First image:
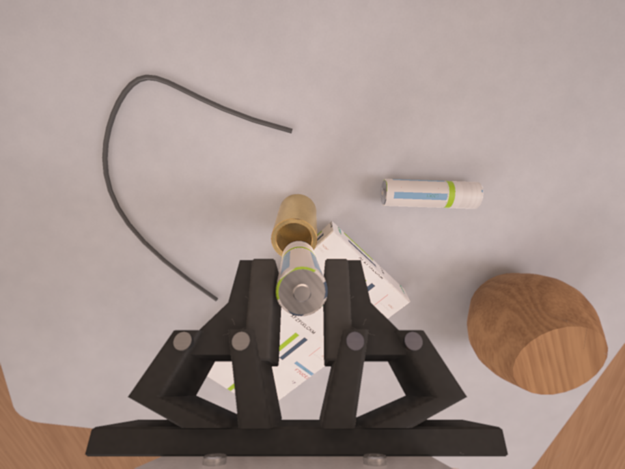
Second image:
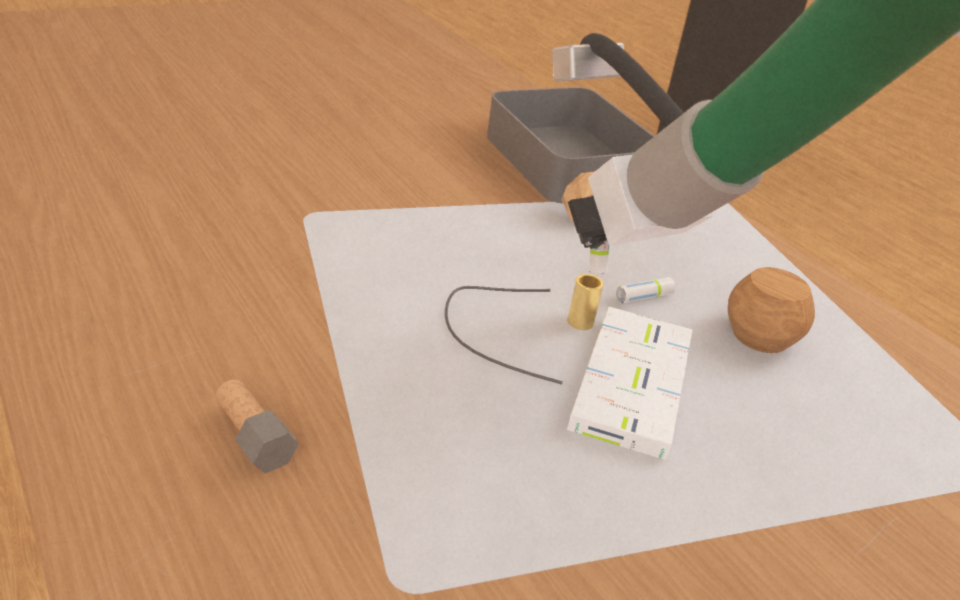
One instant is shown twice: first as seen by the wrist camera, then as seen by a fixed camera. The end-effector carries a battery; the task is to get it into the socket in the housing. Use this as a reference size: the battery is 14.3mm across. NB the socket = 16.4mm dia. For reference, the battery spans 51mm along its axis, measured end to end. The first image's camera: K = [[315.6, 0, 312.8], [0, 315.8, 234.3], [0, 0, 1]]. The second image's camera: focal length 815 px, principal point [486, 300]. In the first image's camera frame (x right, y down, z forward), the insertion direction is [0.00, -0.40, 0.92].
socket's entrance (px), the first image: [294, 240]
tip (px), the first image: [298, 257]
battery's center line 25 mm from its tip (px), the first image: [300, 270]
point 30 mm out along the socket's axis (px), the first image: [289, 273]
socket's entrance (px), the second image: [589, 281]
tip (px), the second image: [597, 271]
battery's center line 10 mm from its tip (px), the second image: [598, 259]
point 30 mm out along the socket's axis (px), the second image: [597, 247]
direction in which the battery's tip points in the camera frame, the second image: [-0.04, 0.95, 0.32]
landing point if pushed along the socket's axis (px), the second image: [595, 283]
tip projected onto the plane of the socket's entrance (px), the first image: [299, 246]
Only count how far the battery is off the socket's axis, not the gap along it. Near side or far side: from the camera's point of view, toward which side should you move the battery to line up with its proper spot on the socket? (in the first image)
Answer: Near side
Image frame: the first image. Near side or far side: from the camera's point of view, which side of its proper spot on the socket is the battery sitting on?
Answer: Far side
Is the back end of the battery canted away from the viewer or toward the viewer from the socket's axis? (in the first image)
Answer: toward
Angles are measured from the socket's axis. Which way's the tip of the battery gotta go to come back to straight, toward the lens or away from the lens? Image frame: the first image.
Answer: Toward
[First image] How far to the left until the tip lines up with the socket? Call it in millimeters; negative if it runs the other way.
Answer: 2.9
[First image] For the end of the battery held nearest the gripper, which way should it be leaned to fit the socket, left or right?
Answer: left
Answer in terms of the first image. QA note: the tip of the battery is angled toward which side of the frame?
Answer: Left
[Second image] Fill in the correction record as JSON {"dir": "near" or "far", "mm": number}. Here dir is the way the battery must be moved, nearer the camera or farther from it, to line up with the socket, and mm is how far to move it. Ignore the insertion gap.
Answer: {"dir": "far", "mm": 1.0}
